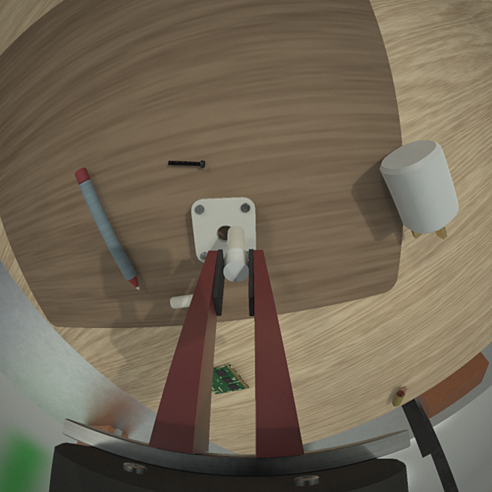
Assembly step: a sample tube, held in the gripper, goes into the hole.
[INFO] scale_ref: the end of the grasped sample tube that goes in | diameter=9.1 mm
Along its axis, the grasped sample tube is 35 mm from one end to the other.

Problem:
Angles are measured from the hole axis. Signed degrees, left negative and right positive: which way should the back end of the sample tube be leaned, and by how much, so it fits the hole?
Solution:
-5°
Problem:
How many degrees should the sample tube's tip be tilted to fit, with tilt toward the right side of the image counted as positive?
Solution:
5°
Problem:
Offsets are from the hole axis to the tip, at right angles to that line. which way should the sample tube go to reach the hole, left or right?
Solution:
left
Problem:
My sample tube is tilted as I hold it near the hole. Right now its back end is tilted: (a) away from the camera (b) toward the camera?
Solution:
a
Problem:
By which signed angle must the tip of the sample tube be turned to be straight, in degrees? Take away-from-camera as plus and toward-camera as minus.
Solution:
+7°
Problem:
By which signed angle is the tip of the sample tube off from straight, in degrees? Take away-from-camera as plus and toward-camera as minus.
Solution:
-7°
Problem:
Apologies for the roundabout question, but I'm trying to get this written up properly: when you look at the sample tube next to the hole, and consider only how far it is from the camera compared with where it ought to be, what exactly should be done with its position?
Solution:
Move it farther from the camera
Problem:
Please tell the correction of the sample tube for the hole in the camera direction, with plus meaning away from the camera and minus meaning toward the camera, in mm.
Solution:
+6.4 mm
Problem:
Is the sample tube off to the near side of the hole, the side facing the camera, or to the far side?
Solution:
near
